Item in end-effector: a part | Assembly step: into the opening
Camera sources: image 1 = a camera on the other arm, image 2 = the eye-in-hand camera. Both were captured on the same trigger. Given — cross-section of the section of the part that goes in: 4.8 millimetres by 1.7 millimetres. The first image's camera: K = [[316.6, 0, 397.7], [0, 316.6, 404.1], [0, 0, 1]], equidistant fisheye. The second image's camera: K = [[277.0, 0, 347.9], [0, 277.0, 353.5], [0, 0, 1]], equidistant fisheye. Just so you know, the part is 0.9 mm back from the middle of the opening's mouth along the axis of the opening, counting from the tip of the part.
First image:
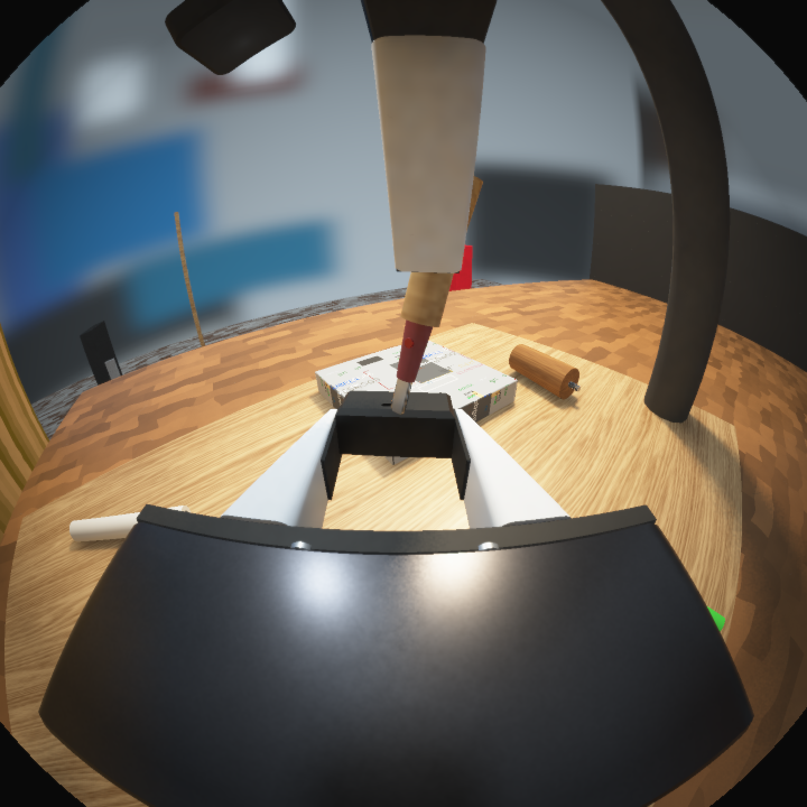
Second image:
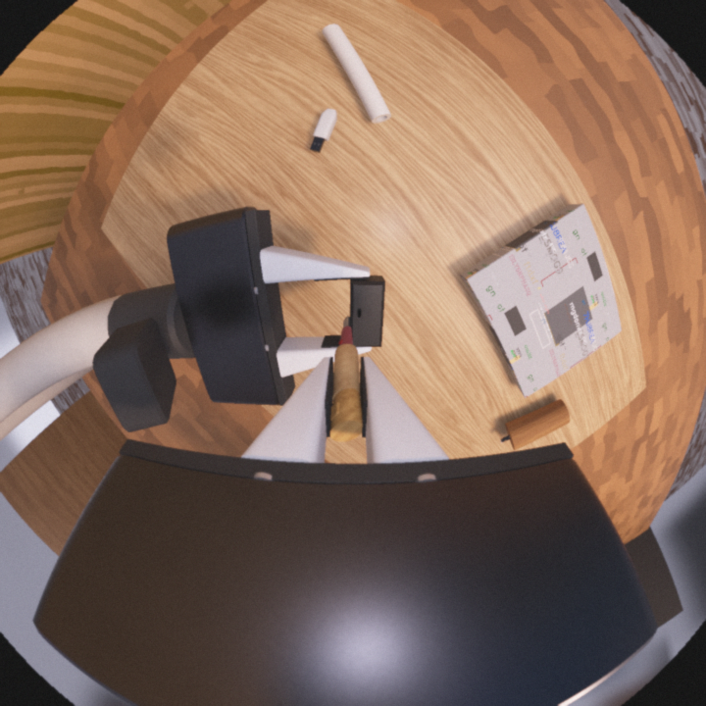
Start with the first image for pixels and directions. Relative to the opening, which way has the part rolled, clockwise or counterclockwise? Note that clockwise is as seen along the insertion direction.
clockwise
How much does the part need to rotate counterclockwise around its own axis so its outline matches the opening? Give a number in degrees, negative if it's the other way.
31
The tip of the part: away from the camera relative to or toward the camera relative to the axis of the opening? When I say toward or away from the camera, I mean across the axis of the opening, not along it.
toward
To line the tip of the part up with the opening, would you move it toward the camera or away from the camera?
away
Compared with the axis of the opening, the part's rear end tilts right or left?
right
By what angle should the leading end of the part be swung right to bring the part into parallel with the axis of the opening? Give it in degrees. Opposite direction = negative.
13
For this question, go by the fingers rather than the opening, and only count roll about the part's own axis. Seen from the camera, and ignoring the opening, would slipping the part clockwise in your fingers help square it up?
No
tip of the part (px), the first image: (397, 411)
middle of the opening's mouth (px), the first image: (389, 405)
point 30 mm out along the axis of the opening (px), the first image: (388, 307)
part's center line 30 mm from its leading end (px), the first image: (422, 310)
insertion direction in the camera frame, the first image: [0.00, 0.91, 0.41]
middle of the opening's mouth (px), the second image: (359, 312)
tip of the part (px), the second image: (346, 318)
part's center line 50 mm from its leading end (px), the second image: (346, 393)
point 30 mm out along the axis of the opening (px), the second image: (361, 337)
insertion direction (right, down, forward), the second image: [0.00, -0.48, 0.88]
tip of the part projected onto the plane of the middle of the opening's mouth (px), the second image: (346, 317)
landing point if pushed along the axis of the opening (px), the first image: (396, 414)
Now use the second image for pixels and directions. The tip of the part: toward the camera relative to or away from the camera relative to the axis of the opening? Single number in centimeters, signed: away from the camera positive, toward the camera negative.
0.3
